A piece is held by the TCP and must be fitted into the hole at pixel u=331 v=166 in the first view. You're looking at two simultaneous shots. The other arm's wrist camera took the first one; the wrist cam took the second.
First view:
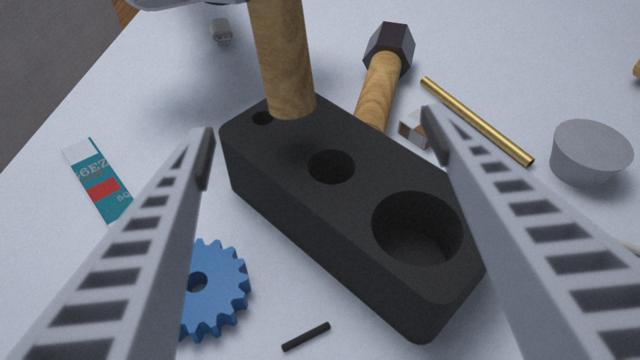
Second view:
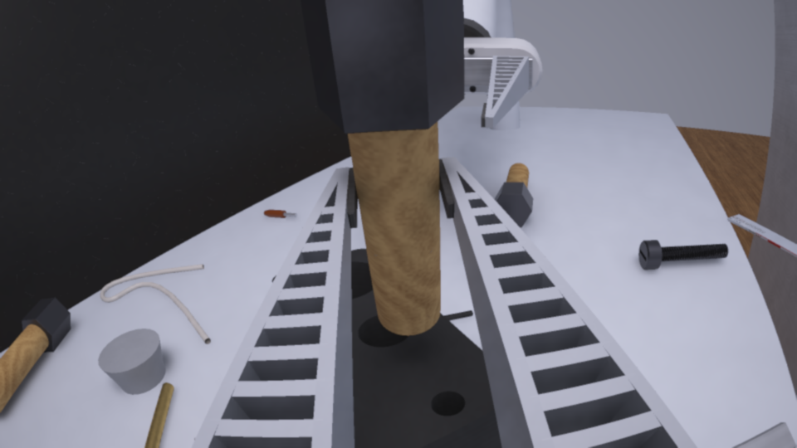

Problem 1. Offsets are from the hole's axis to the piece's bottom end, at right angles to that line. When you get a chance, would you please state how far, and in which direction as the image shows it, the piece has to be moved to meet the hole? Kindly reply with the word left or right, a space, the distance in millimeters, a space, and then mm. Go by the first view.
right 19.5 mm
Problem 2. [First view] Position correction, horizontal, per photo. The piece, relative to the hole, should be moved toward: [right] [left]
Right
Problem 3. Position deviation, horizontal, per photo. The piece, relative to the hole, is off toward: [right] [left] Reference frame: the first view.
Left
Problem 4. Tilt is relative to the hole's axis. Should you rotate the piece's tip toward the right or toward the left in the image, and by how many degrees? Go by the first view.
Toward the left, 7°
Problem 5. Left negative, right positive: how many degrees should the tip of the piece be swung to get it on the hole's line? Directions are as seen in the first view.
-7°
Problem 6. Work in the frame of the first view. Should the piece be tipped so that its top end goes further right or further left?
right
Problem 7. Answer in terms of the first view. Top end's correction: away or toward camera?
toward
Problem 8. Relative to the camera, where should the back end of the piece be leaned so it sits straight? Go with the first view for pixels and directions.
Toward the camera
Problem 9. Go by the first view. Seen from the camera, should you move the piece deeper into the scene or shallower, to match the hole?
Shallower
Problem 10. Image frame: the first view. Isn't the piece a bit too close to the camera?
No
